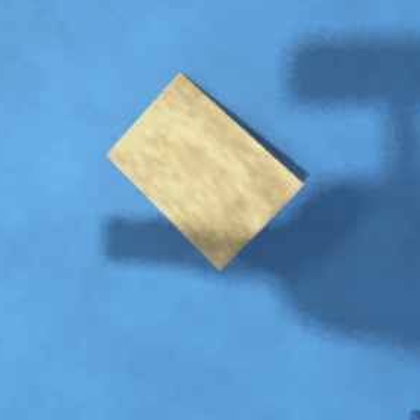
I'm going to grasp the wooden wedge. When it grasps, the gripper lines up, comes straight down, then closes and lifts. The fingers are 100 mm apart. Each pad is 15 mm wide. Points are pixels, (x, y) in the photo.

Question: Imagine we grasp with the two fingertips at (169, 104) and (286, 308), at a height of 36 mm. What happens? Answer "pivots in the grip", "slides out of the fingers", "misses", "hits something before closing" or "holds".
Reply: misses
